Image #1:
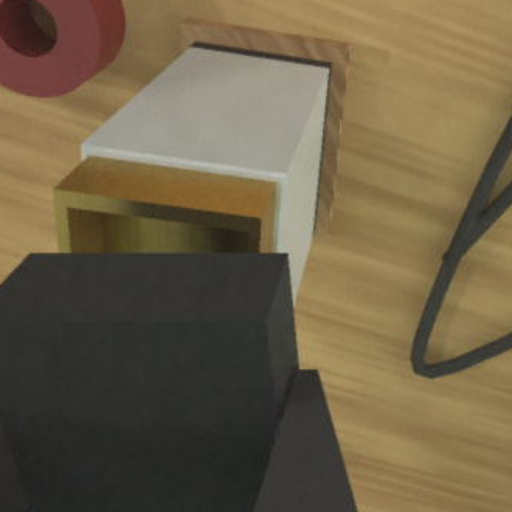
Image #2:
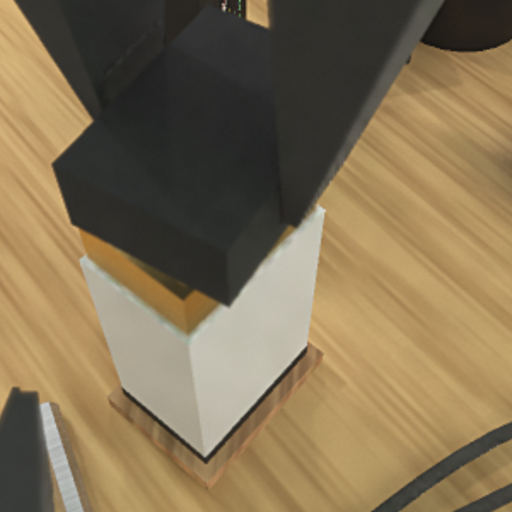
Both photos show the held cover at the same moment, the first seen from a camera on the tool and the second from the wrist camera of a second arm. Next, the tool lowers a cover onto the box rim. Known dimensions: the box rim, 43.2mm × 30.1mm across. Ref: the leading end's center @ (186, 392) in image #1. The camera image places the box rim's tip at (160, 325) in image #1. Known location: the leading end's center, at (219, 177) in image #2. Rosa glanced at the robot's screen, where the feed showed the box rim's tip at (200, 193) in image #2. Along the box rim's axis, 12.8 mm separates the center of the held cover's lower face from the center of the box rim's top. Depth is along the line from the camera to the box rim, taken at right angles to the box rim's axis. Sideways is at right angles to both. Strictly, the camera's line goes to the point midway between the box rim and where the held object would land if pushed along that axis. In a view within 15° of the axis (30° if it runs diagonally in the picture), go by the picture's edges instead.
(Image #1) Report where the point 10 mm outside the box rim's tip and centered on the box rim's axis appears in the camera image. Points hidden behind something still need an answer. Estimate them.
(139, 363)

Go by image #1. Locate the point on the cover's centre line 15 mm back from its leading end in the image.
(155, 466)

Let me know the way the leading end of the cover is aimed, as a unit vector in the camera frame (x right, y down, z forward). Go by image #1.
[0.00, -0.49, 0.87]

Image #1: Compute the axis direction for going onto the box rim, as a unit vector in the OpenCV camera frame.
[0.00, -0.49, 0.87]

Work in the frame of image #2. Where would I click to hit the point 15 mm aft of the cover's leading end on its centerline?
(216, 119)

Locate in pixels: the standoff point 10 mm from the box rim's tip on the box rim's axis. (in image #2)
(197, 161)

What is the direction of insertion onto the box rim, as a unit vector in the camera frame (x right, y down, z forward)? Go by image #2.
[0.02, 0.54, 0.84]

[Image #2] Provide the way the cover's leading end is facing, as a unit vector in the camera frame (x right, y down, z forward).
[0.02, 0.54, 0.84]

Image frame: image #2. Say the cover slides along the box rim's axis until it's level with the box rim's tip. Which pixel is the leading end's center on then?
(221, 218)

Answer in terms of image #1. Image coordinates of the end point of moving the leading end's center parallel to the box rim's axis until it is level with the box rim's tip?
(208, 341)

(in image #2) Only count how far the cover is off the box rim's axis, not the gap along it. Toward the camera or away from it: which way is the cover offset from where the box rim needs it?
Toward

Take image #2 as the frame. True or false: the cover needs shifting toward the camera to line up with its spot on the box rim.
False

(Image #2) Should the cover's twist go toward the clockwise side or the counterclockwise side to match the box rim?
clockwise

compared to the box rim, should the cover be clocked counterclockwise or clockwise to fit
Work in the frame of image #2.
clockwise

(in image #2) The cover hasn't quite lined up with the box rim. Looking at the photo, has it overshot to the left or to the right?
It has overshot to the right.

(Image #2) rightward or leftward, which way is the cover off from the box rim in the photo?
rightward

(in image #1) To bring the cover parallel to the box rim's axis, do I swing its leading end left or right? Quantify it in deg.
0°
